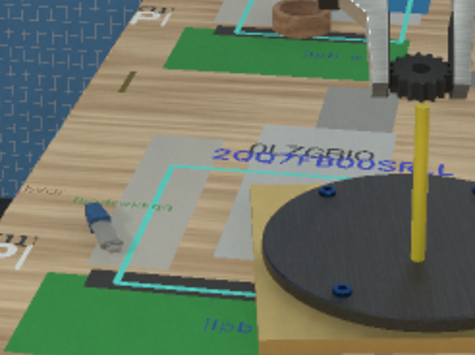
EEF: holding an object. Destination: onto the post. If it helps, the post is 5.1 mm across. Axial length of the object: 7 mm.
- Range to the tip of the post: 61.4 cm
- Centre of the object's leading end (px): (419, 86)
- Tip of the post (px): (422, 105)
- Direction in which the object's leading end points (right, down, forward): [0.01, 0.89, 0.45]
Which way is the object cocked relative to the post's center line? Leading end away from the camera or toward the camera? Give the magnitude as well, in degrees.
Away, 8°
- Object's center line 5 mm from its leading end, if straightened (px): (420, 72)
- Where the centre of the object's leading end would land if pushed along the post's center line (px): (418, 107)
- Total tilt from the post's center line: 8°
